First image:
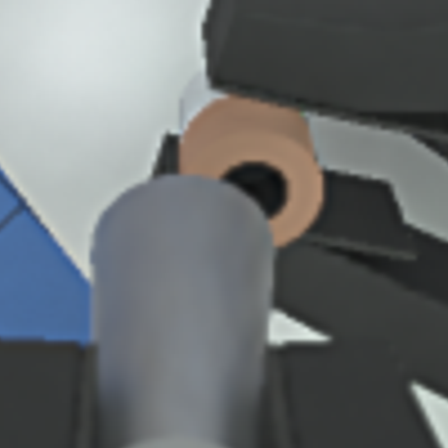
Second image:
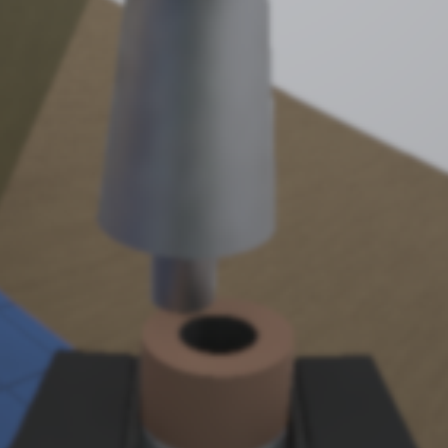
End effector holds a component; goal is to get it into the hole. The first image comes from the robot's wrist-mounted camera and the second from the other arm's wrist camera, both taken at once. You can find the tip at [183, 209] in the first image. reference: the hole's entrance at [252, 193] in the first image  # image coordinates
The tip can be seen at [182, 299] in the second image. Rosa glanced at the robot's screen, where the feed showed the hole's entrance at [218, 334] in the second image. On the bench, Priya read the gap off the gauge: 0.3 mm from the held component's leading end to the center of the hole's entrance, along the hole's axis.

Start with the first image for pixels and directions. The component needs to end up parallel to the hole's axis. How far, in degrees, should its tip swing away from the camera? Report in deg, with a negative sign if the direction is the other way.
-1
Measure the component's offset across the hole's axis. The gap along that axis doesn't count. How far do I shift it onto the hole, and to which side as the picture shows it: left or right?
7.9 mm to the right
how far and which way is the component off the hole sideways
7.9 mm left
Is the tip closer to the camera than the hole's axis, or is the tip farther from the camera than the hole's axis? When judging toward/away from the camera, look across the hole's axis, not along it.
Farther
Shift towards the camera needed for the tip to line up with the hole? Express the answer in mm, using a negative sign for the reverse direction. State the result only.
1.1
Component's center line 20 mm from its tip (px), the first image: [181, 298]
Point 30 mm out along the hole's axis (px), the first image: [272, 339]
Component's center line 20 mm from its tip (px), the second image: [190, 139]
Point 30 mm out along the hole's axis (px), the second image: [230, 75]
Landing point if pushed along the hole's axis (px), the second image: [182, 301]
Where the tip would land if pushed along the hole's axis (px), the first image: [183, 208]
